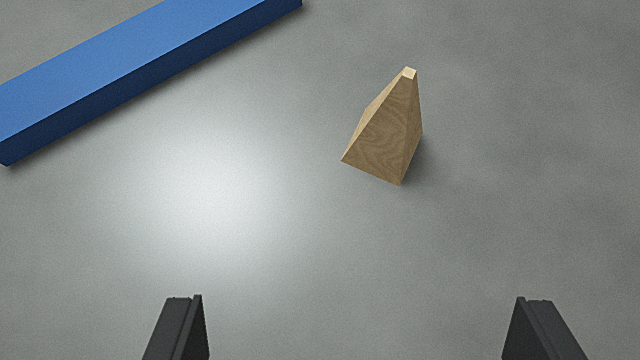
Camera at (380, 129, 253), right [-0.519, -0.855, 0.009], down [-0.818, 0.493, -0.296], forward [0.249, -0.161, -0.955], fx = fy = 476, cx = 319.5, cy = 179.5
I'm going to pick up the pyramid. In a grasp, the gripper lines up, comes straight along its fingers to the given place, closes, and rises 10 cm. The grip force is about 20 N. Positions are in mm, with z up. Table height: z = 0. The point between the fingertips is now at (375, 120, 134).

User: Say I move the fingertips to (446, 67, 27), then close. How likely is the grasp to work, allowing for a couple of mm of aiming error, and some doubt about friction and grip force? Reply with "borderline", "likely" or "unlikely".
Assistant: borderline
